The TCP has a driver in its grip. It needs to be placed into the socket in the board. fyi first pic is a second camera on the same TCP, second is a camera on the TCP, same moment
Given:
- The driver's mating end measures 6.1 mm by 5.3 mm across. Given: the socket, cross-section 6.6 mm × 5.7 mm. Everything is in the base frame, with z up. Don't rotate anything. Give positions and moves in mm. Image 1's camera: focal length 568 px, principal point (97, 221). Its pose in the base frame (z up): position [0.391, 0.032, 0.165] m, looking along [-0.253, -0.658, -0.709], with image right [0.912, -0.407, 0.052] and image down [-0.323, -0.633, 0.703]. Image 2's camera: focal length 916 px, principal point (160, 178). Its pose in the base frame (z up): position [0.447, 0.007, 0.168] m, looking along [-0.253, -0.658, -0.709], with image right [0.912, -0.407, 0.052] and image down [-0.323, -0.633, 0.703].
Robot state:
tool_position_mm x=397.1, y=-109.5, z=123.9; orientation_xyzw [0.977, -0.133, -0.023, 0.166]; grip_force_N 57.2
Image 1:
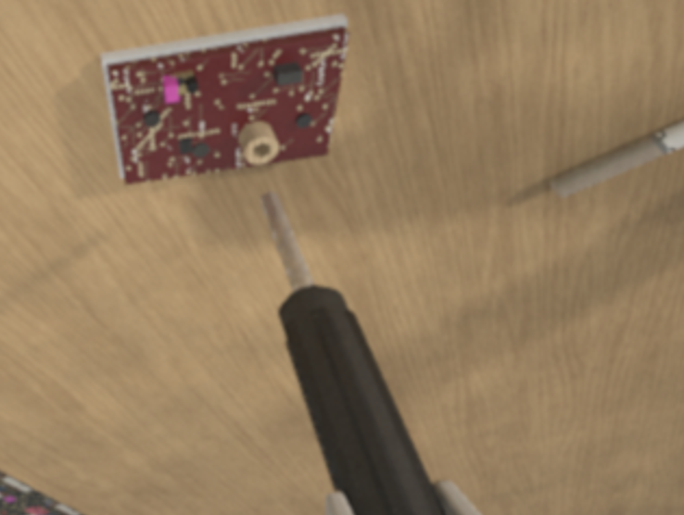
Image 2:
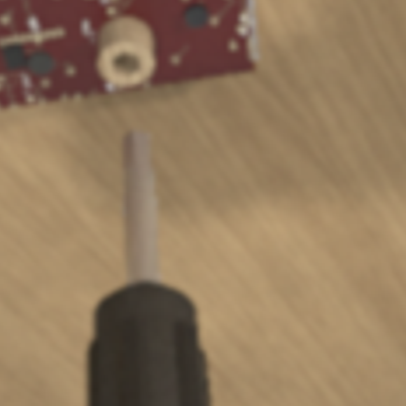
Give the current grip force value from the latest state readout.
57.2 N
